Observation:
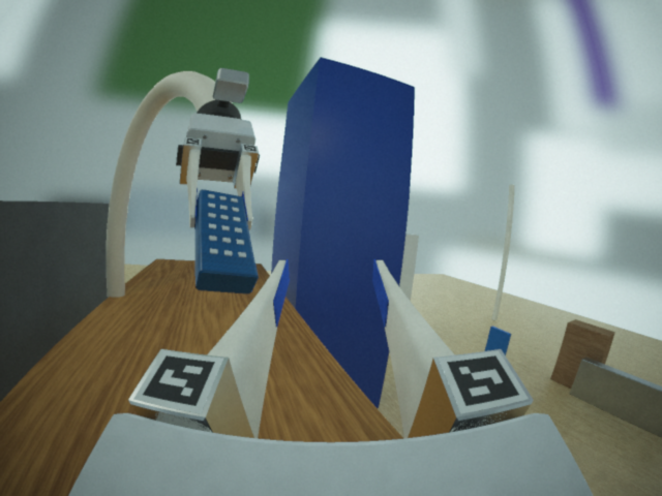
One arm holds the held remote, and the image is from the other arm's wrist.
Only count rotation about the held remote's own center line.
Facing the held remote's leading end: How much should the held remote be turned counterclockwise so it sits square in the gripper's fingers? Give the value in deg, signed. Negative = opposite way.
7
